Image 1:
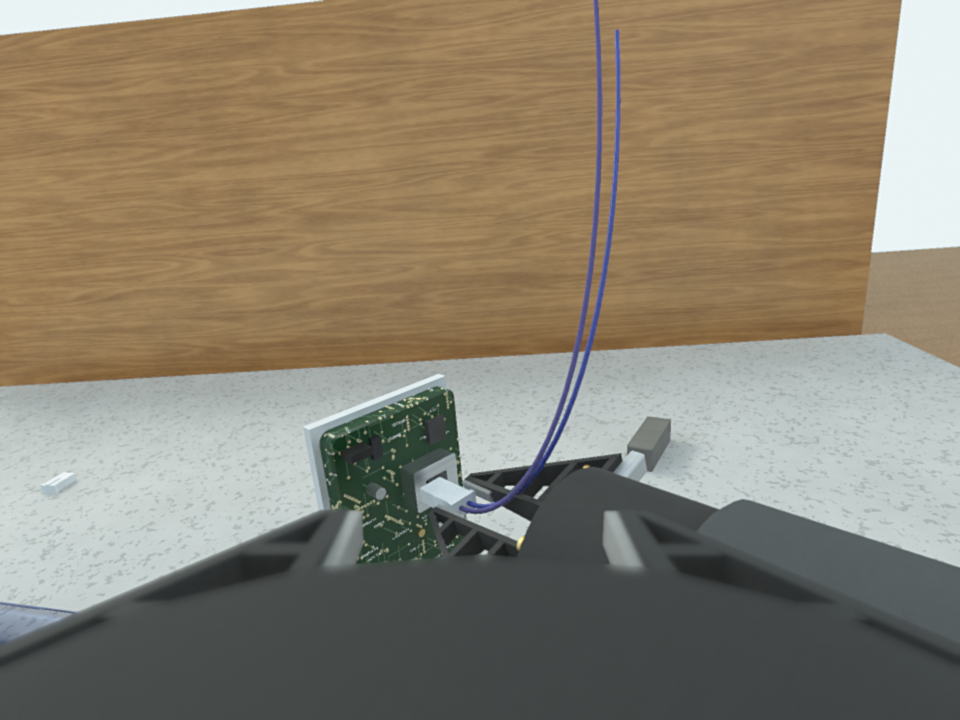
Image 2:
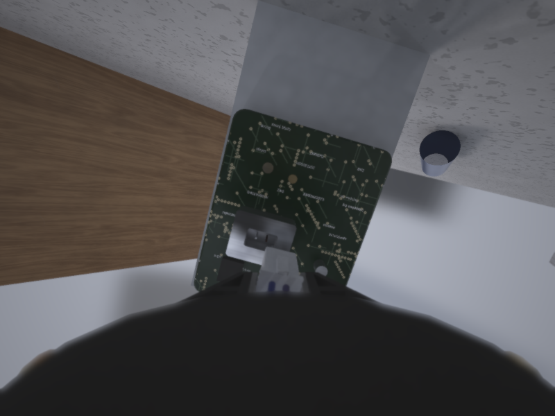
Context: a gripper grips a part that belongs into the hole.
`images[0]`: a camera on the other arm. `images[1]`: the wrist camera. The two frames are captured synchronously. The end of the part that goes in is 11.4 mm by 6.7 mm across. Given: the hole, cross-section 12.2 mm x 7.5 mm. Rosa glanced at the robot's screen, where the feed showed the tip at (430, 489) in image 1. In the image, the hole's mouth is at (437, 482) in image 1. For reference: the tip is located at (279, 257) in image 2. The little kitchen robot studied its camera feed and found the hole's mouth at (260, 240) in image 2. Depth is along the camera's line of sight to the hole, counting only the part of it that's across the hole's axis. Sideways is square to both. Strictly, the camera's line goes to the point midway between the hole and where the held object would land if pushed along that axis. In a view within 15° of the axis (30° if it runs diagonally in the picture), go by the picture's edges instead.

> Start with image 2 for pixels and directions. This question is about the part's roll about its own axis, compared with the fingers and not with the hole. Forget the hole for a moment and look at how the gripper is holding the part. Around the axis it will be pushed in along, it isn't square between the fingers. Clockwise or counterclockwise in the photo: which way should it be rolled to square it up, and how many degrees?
counterclockwise, 14 degrees
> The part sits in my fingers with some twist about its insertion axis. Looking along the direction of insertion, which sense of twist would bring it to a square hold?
Counterclockwise
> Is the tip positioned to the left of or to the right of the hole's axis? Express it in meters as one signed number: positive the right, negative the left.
+0.0076
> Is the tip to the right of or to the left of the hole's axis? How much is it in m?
right, 0.0076 m
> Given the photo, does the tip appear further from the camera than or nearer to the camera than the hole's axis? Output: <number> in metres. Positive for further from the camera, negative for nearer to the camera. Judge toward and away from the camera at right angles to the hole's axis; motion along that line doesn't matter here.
+0.0038
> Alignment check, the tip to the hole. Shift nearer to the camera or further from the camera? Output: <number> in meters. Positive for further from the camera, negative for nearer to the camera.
-0.0038
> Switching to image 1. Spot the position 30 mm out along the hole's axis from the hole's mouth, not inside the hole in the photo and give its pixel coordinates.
(486, 505)
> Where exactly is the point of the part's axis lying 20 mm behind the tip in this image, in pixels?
(463, 505)
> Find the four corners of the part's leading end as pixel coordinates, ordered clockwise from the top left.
(419, 488), (439, 476), (441, 490), (421, 502)
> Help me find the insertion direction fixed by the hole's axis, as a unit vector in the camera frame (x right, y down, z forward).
[-0.71, -0.16, 0.68]
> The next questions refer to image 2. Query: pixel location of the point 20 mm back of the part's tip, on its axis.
(279, 284)
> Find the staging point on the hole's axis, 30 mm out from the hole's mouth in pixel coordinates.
(252, 276)
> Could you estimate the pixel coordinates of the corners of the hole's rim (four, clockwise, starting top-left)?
(248, 227), (278, 236), (273, 253), (243, 245)
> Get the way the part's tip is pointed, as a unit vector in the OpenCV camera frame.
[0.01, -0.20, 0.98]
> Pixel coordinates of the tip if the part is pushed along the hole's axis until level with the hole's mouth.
(279, 252)
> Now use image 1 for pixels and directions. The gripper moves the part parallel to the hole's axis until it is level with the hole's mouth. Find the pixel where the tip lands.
(422, 485)
